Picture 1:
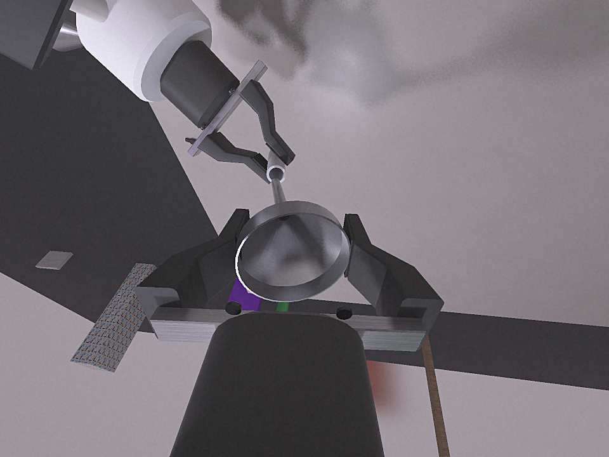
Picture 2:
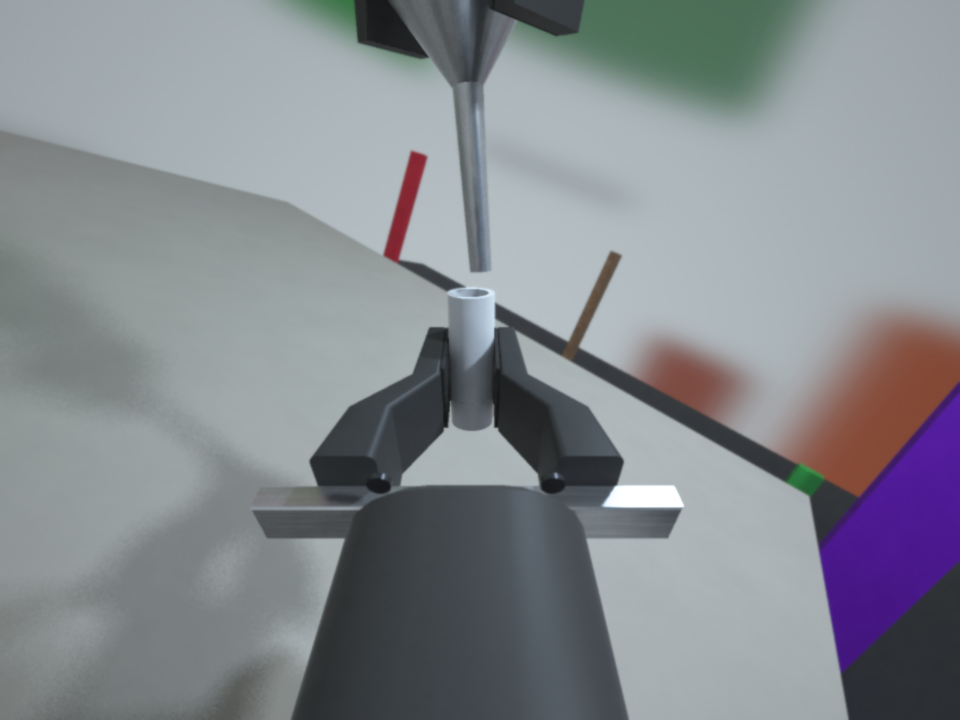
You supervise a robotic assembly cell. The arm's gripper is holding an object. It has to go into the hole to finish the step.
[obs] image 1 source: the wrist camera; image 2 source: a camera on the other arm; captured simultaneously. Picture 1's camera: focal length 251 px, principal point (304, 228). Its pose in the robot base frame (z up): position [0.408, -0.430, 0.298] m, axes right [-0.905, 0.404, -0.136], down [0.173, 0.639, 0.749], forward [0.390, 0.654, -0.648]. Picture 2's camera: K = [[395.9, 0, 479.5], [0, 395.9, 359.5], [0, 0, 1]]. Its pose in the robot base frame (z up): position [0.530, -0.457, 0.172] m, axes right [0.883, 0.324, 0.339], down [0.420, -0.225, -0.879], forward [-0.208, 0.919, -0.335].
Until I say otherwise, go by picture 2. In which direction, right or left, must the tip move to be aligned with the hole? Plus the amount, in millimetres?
left, 3.1 mm
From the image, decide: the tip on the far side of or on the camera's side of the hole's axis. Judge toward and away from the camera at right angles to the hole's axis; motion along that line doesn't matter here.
far side
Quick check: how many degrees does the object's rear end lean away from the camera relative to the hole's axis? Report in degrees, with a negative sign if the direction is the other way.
4
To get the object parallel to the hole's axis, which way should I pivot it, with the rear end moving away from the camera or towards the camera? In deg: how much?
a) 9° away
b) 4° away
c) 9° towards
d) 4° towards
d
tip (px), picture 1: (275, 182)
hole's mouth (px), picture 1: (276, 174)
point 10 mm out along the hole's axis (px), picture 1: (276, 180)
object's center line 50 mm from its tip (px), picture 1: (284, 217)
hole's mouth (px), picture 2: (471, 292)
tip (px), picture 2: (480, 271)
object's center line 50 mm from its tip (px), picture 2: (467, 80)
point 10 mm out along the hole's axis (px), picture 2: (470, 259)
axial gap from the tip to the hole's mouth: 6.2 mm
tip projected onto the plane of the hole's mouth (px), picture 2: (480, 291)
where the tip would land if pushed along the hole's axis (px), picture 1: (275, 179)
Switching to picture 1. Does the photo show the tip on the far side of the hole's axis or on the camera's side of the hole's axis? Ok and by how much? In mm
far side, 3.7 mm
